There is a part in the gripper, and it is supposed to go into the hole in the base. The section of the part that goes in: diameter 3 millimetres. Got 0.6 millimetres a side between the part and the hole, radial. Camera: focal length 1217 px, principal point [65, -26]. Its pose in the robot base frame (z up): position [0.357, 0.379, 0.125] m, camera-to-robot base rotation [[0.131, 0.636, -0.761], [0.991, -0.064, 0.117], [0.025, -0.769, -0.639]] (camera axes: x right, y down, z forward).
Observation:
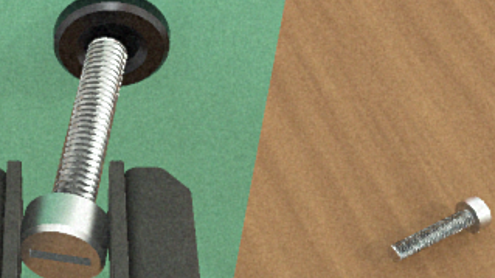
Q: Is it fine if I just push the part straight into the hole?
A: Not yet. Tilt the part's tail end 9° right, pivoting on its tip. Then guide it straight in.
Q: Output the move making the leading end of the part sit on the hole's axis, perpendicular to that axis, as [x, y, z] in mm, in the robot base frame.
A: [0.0, 0.3, -0.2]
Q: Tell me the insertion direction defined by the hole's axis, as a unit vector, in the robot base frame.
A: [-0.99, 0.16, 0.00]
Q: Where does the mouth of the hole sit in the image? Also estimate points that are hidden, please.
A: [111, 49]
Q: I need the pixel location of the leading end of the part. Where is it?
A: [107, 51]
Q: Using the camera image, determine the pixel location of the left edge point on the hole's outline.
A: [83, 49]
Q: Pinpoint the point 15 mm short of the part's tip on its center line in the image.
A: [71, 207]
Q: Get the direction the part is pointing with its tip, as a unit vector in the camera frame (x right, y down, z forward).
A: [0.18, -0.63, 0.76]
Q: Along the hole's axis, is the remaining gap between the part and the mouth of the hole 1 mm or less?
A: yes
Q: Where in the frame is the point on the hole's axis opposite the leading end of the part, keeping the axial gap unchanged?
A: [111, 52]
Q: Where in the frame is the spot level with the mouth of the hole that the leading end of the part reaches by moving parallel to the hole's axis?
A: [107, 47]
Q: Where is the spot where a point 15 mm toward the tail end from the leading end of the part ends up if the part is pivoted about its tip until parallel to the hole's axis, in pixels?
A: [105, 210]
